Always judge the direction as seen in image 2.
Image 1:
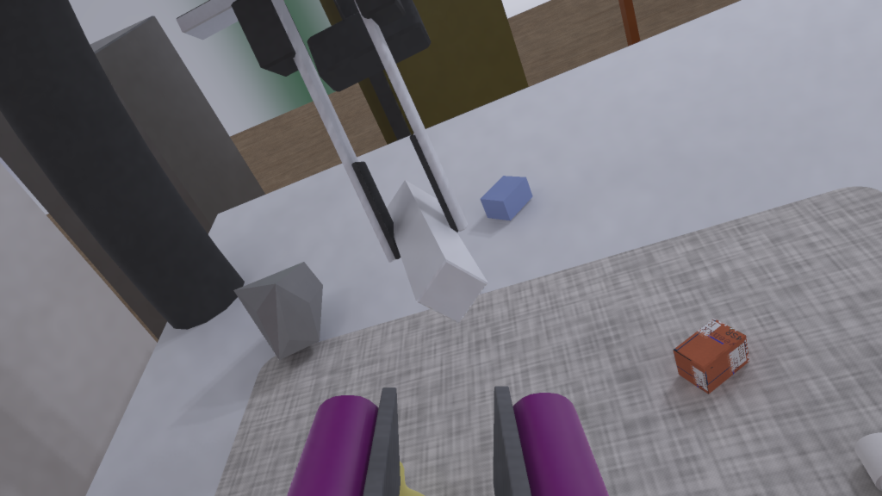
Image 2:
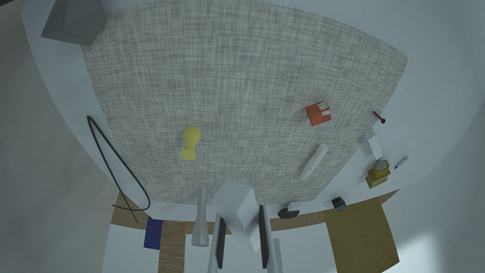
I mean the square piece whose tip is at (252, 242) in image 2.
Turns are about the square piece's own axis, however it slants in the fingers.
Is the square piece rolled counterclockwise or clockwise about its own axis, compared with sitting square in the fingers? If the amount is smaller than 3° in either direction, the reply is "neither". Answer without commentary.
Clockwise
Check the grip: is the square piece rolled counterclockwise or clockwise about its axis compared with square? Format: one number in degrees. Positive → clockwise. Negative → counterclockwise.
+30.3
